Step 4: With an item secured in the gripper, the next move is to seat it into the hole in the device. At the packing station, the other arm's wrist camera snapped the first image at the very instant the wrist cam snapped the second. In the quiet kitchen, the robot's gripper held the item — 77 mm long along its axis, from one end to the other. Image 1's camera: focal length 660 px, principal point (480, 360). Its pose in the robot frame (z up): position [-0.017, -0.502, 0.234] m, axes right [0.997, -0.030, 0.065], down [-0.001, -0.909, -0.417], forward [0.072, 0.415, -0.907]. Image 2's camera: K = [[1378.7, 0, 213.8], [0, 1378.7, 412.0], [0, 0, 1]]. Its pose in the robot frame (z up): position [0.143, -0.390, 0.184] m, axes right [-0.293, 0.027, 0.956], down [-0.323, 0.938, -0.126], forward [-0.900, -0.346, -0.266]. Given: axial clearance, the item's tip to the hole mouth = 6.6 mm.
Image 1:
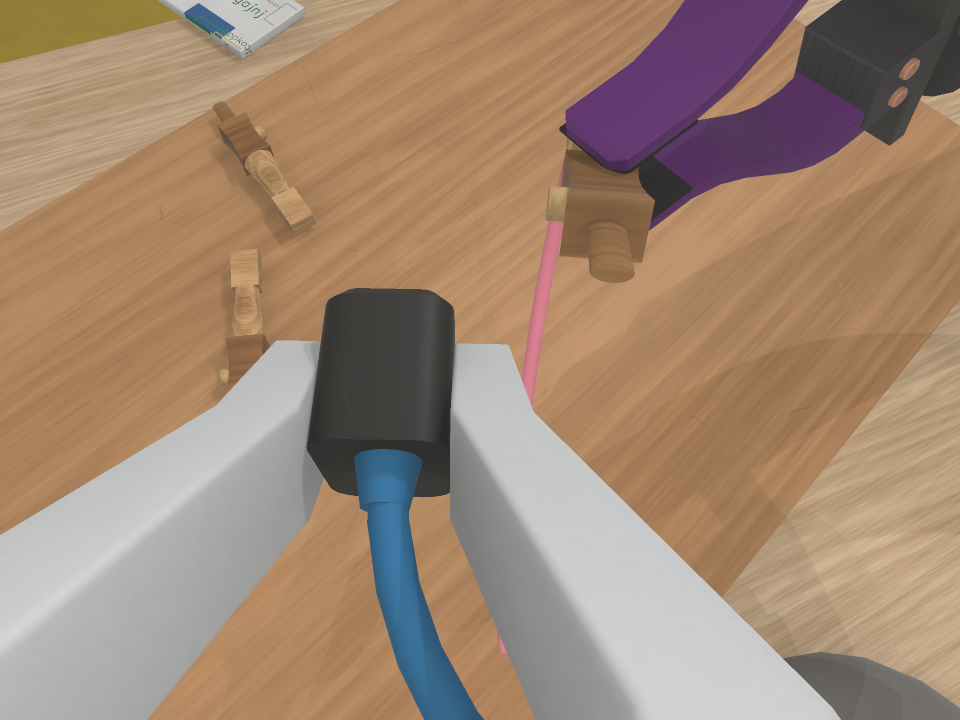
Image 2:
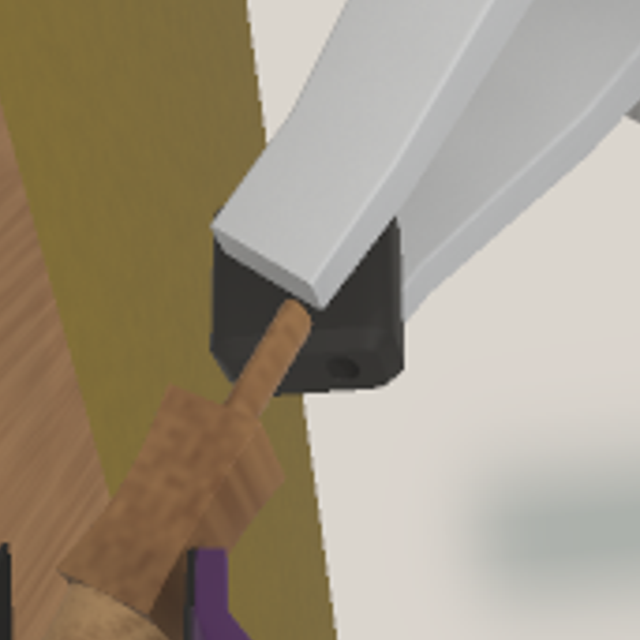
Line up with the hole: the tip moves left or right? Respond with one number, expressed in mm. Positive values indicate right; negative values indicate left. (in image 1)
-30.2
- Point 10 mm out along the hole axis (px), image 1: (403, 251)

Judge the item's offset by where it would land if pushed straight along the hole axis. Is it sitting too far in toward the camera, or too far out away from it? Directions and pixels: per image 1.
Too far out away from it

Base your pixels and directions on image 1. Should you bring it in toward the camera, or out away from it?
In toward the camera
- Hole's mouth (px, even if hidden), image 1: (399, 309)
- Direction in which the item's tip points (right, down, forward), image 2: [0.49, -0.82, 0.30]
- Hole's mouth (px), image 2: (342, 369)
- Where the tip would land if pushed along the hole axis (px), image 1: (616, 312)
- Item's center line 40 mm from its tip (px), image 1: (597, 176)
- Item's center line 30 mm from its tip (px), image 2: (158, 550)
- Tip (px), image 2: (298, 315)

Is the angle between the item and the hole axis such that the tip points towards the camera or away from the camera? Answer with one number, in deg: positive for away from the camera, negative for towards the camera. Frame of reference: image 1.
-27.7
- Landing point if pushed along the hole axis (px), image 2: (298, 260)

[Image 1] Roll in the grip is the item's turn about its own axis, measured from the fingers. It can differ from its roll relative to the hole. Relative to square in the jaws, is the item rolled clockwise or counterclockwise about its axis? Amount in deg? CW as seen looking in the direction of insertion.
Counterclockwise, 15.0°
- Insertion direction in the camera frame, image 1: [-0.01, 0.89, -0.46]

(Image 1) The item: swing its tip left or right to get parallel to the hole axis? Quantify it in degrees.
Right, 3.7°
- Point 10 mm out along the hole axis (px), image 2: (343, 441)
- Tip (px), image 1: (612, 273)
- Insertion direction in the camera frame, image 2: [0.02, -0.93, 0.37]

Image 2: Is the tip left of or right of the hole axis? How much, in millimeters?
Left, 5.2 mm

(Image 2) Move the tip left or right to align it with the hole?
Right
